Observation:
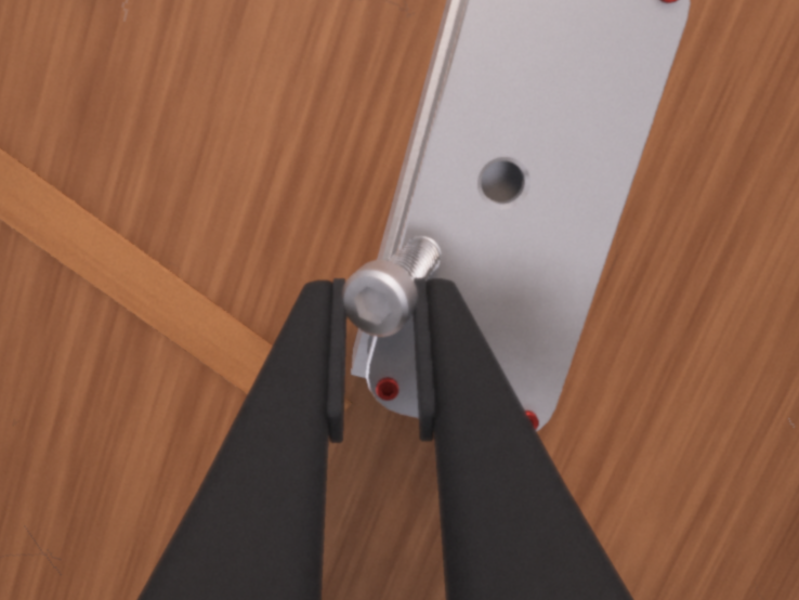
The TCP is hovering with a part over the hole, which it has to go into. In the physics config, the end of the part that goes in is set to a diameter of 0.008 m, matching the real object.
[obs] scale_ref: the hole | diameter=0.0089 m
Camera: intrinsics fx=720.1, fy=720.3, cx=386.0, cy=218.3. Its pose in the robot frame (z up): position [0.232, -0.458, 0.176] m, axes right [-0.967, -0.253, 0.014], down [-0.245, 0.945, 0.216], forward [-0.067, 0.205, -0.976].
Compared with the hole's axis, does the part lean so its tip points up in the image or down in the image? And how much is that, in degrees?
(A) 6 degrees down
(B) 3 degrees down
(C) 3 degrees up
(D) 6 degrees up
D

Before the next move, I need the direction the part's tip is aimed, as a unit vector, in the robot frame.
[-0.35, -0.20, -0.91]

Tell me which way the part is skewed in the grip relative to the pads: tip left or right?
right

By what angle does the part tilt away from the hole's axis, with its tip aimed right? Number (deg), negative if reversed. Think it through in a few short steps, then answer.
Tip at (423, 253)
20 mm back along its center line: (385, 292)
If it were straight, that would be at (430, 283)
The difference has a component of 44.6 px left
At about 5.67 px/mm, that's 44.6 / 5.67 = 7.9 mm
Its back end leans asin(7.9 / 20) = 23° that way, so its tip points right
=> 23

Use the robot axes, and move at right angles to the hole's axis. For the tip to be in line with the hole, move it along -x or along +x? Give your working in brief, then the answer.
Move right ≈ 16.2 mm, along [-0.97, -0.25, 0.00]
Move down in the image ≈ -13.9 mm, along [-0.25, 0.97, 0.00]
x: 16.2 × -0.97 + -13.9 × -0.25 = -12.2 mm
=> -x

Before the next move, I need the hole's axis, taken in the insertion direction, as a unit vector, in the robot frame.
[0.00, 0.00, -1.00]

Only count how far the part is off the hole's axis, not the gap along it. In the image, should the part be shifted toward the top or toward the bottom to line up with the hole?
Toward the top

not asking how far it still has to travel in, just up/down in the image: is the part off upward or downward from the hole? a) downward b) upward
a
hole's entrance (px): (503, 183)
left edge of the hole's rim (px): (481, 183)
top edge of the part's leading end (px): (423, 235)
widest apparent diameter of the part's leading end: 38 px
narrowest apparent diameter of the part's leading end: 33 px
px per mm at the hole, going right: 4.9
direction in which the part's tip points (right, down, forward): [0.38, -0.30, 0.88]

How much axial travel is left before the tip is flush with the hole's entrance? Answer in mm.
Unclear when looking along the axis: roughly 0 to 15 mm. A look from the side would settle it.
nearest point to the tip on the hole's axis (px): (506, 185)
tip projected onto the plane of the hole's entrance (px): (422, 250)
